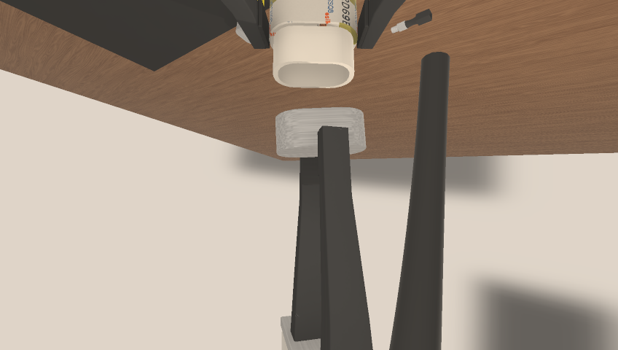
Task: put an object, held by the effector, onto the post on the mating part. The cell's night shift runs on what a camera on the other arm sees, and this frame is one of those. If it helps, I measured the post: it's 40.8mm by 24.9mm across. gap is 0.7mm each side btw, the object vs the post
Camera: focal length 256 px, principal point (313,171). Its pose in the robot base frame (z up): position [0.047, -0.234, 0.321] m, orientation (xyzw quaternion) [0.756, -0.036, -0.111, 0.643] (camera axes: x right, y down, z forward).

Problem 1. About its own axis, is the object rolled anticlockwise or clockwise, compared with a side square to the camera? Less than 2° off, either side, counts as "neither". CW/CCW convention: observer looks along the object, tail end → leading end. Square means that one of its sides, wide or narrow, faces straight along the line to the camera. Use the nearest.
clockwise
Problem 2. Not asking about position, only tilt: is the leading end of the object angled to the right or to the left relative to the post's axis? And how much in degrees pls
left, 3°
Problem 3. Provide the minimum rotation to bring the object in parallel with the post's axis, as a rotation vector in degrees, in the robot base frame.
[-3, -2, 0]
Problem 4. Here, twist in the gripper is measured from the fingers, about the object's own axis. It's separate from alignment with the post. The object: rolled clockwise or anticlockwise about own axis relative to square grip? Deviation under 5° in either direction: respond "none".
anticlockwise
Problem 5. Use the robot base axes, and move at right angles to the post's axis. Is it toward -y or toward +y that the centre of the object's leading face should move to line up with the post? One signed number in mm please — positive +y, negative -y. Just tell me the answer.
10.2
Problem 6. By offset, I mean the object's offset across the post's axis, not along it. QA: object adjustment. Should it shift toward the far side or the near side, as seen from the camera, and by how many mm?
Near side, 9.8 mm
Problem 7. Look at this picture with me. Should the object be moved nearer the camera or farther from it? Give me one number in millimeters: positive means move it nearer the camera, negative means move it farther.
+9.8 mm
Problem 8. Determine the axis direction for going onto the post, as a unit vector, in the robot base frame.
[-0.13, 0.01, -0.99]
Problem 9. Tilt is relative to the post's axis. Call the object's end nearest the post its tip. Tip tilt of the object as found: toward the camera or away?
As found, the tip is tilted 3° toward the camera.
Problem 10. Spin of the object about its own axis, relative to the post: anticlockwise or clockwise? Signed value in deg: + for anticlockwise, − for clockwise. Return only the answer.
0
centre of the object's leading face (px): (319,117)
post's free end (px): (313,76)
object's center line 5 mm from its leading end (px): (319,126)
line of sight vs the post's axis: 60°
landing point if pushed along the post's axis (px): (318,85)
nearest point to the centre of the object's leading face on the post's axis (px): (313,110)
